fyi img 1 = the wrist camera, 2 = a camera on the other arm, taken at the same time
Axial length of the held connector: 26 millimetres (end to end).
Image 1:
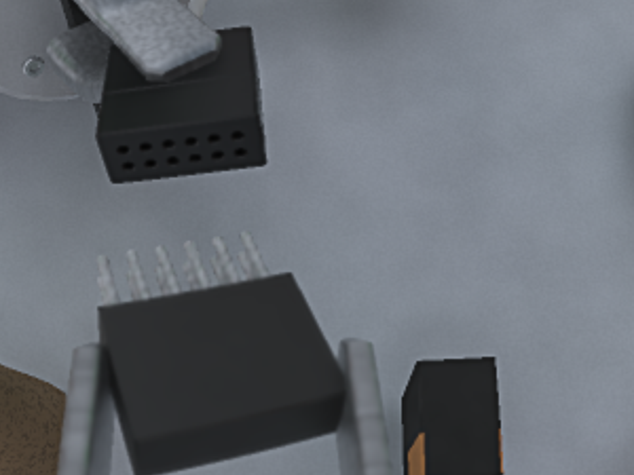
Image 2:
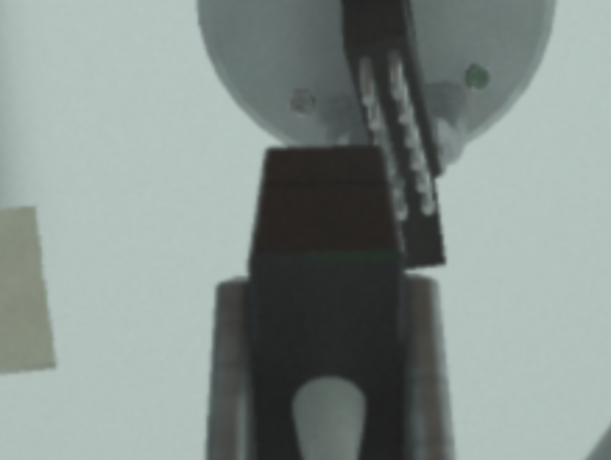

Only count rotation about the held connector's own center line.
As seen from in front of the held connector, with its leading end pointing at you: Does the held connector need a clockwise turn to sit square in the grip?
yes
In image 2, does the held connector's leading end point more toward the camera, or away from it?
toward
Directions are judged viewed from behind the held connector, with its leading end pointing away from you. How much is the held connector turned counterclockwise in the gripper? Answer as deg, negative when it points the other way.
-5
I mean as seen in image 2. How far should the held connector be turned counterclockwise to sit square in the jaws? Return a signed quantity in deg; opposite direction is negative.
-5
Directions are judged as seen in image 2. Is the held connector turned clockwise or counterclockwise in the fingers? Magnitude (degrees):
5 deg counterclockwise
